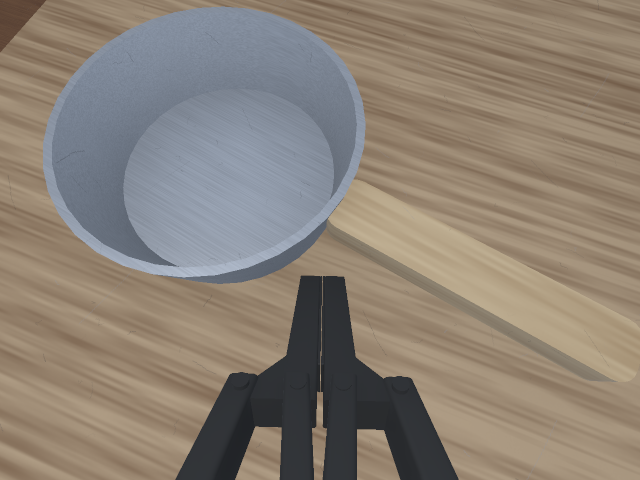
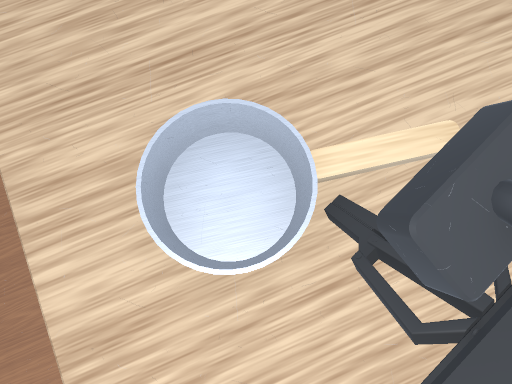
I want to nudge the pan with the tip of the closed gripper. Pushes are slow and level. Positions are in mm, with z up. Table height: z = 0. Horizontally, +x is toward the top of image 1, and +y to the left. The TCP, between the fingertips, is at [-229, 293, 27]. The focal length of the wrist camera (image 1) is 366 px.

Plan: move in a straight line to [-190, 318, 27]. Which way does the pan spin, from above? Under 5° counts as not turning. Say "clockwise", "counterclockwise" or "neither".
neither

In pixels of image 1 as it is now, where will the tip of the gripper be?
[262, 197]

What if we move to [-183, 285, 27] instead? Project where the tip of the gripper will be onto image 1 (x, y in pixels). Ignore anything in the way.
[340, 182]
